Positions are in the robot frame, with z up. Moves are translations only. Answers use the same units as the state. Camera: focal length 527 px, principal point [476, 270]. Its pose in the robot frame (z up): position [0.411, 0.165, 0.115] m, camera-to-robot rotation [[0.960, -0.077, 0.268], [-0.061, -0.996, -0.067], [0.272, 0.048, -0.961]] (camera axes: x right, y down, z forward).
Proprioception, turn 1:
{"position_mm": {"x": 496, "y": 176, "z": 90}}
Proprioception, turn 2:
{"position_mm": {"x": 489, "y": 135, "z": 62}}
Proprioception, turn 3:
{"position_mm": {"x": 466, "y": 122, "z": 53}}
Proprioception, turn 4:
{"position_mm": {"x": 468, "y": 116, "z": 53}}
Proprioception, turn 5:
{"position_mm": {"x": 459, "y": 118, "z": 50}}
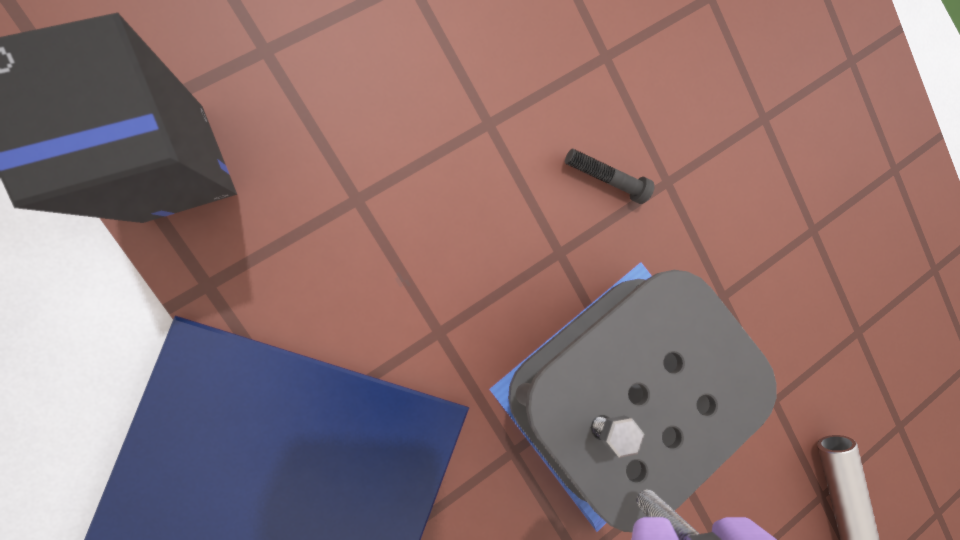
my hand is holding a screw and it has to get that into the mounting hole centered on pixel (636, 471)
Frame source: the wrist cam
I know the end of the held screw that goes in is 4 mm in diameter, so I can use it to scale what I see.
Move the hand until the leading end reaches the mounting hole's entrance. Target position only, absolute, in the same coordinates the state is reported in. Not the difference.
{"x": 461, "y": 121, "z": 44}
